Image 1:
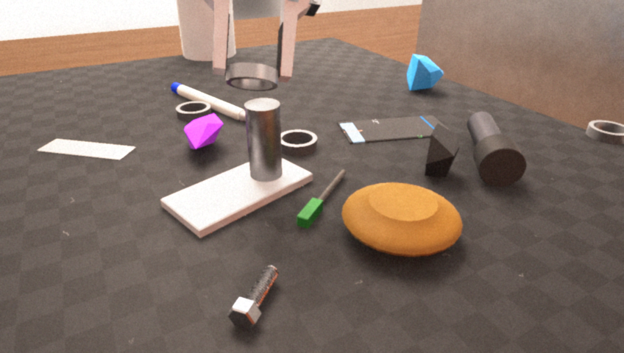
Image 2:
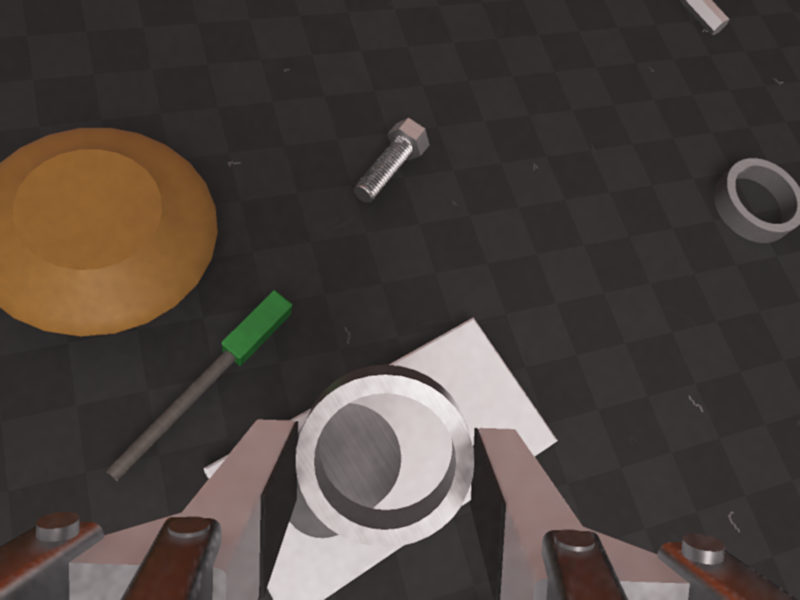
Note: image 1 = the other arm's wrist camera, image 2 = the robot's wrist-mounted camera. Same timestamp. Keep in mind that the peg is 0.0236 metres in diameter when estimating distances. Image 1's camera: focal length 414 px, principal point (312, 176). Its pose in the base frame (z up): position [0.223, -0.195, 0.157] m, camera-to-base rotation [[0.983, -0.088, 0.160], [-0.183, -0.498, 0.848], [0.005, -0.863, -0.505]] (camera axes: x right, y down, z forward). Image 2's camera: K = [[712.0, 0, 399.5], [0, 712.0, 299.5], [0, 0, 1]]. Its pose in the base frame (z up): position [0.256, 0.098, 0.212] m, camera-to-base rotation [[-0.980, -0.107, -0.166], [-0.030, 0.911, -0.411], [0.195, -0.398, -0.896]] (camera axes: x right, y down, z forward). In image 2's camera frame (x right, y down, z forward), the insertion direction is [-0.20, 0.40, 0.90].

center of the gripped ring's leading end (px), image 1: (251, 84)
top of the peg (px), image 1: (262, 104)
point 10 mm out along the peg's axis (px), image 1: (261, 89)
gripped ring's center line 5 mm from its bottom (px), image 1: (252, 77)
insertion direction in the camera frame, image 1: [0.00, 0.86, 0.51]
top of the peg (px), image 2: (347, 456)
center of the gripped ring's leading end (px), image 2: (385, 446)
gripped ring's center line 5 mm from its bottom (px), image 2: (385, 454)
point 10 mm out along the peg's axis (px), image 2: (354, 446)
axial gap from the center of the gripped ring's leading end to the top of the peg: 13.5 mm
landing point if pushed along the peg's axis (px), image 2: (374, 459)
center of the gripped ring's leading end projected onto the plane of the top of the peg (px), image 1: (253, 104)

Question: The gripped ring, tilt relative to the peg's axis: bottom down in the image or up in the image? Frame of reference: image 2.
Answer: up

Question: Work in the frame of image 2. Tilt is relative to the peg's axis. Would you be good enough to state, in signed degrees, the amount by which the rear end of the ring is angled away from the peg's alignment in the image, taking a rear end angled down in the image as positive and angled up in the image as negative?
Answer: +31°

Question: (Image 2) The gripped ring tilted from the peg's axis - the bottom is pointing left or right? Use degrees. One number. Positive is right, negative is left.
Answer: 9

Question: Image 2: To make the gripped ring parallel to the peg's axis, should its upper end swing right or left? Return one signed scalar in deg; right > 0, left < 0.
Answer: 9

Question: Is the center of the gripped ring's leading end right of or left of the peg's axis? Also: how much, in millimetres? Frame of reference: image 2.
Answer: right, 5.9 mm

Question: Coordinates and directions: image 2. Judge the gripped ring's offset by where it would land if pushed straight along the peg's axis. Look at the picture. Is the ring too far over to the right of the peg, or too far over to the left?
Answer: right
